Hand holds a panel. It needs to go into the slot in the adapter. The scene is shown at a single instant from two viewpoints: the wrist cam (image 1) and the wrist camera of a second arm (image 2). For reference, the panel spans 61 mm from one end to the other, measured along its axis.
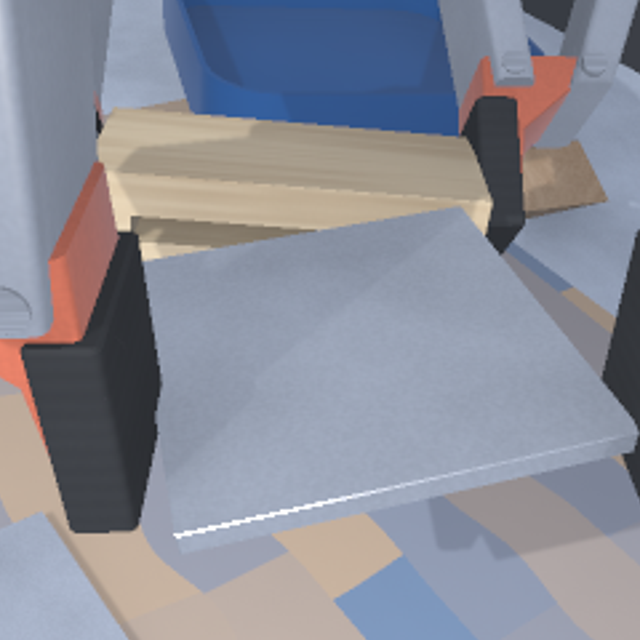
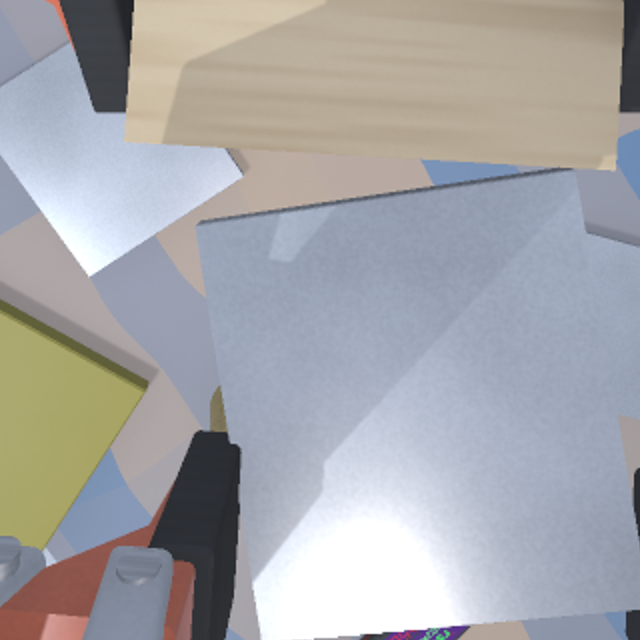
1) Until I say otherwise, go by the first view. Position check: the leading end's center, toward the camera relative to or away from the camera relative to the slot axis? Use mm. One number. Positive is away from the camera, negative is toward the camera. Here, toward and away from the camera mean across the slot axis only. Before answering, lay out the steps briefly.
The first view: leading end at x=301, y=241, slot at x=298, y=241
The second view: leading end at x=379, y=195, slot at x=376, y=149
Let g be the gap along the axis, d the offset away from the first view's camera, and s the offset to the right in the first view
s ≈ 0.5 mm
In the first view it looks 0.1 mm out along the axis: 0.45 g + 0.89 d = 0.1
In the second view it looks 6.6 mm out along the axis: 0.99 g - 0.1 d - 0.01 s = 6.6
Solving: g = 6.4 mm, d = -3.1 mm
So: -3.1
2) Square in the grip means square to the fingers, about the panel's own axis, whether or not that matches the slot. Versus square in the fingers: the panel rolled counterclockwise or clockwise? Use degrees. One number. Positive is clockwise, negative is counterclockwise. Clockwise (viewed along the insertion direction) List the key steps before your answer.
Across its leading end, its midline runs from x=132, y=271 to x=459, y=214
Square in the fingers, that would run from x=130, y=262 to x=459, y=223
So it's rolled about 3° counterclockwise
So: -3
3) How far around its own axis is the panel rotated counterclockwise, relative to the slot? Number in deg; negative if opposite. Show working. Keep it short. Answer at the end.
Across its leading end, its midline runs from x=132, y=271 to x=459, y=214
Matched to the slot, that would run from x=129, y=247 to x=457, y=236
So it's rolled about 9° counterclockwise
So: 9
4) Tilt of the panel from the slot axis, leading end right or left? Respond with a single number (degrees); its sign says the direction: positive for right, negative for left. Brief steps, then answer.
Leading end at x=301, y=241
50 mm back along its center line: x=391, y=432
If it were straight, that would be at x=296, y=436
The difference has a component of 94.7 px right
At about 8.32 px/mm, that's 94.7 / 8.32 = 11.4 mm
Its rear end leans asin(11.4 / 50) = 13° that way, so its leading end points left
So: -13
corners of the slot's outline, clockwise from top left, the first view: x=130, y=215, x=462, y=241, x=457, y=265, x=131, y=241
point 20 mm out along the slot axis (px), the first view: x=296, y=302
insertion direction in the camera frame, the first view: [-0.03, -0.65, 0.76]
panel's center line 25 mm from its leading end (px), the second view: x=408, y=368
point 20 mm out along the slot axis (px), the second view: x=368, y=284
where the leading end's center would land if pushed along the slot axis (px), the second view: x=382, y=152
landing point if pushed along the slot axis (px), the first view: x=301, y=224
